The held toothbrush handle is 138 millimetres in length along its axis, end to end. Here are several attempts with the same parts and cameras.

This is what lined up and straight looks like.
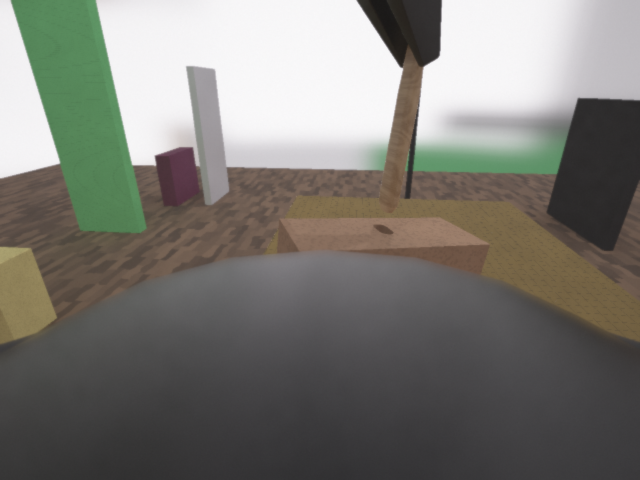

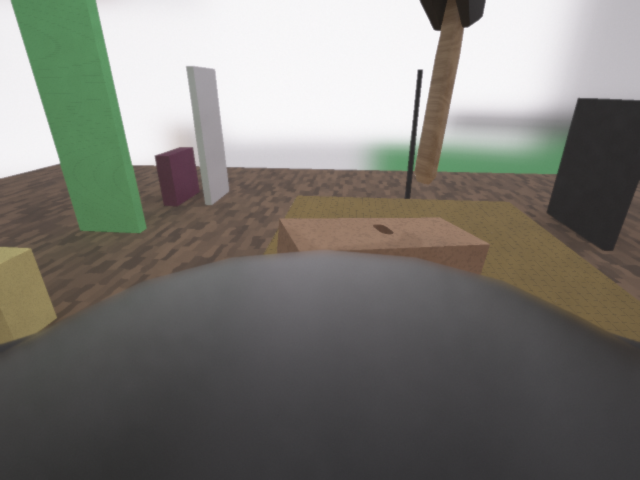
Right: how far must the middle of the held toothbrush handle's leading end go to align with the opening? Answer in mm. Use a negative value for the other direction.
-14.9
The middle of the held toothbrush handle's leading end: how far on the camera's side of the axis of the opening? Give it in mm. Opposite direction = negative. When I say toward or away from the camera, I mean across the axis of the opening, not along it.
-4.3

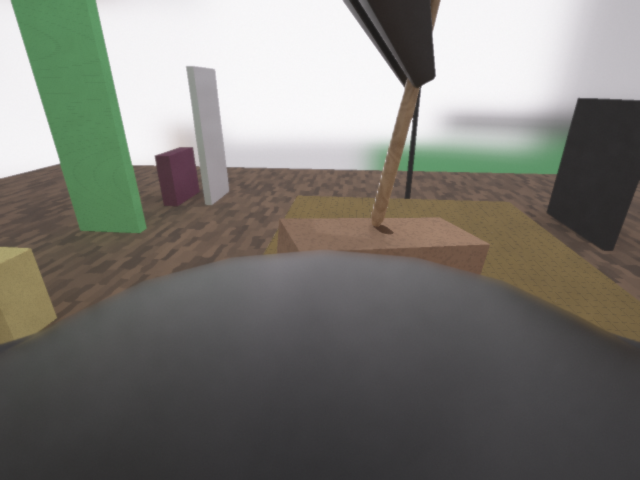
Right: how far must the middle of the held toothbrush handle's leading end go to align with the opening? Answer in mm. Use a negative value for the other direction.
4.2
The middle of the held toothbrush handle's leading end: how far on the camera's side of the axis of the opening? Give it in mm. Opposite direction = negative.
-1.6

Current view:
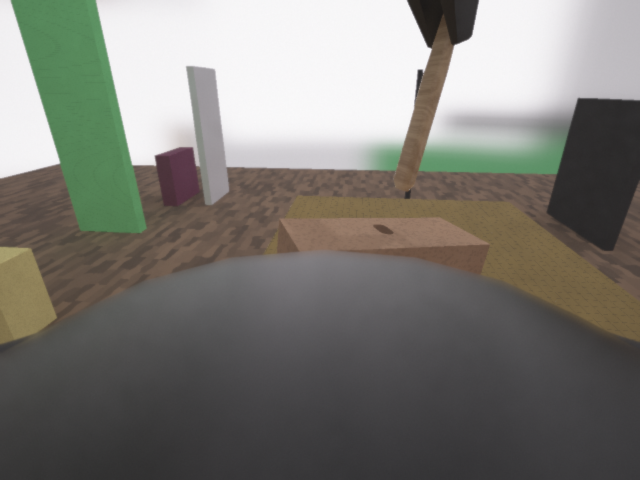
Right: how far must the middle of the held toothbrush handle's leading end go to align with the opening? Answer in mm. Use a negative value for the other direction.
-5.3
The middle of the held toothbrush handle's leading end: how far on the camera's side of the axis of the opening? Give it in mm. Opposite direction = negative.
-3.4

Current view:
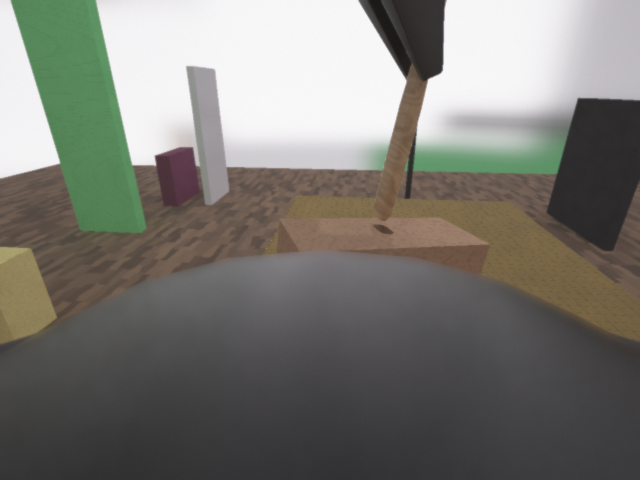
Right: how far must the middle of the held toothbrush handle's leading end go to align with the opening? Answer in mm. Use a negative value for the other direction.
2.3
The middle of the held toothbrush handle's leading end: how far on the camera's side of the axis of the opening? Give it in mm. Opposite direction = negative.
-3.9

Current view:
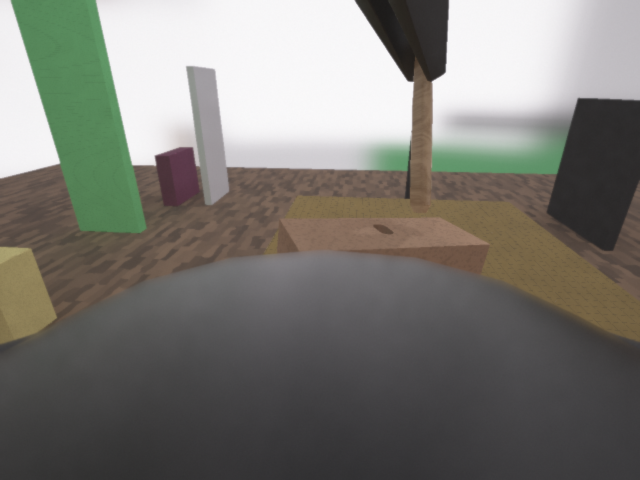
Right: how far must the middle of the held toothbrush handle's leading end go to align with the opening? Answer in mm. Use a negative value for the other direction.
-16.7
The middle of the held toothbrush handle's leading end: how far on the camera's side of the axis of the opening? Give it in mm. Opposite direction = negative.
-8.5

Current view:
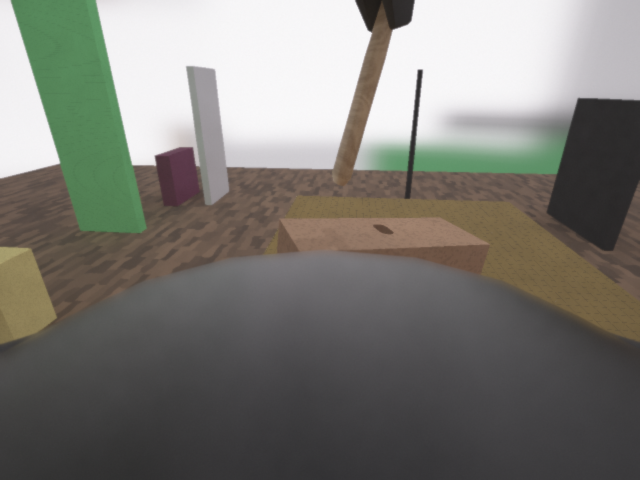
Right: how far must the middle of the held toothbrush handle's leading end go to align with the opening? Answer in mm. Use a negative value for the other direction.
25.0
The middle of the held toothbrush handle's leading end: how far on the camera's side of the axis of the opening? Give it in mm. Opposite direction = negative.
10.7

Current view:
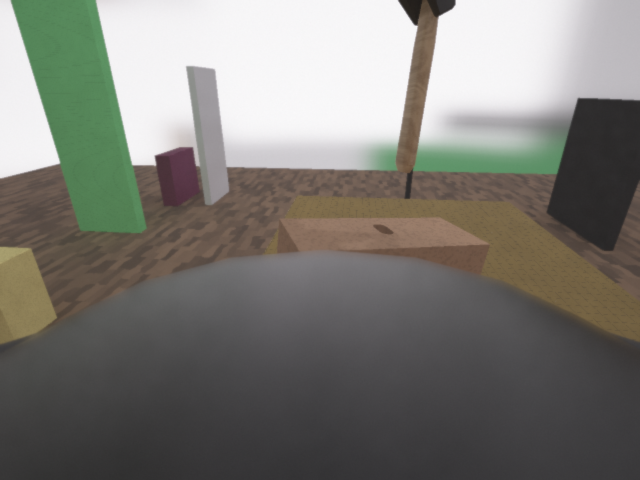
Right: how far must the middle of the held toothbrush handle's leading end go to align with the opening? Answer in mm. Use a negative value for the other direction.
-4.6
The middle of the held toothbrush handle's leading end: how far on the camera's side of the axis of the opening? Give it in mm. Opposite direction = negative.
-2.9
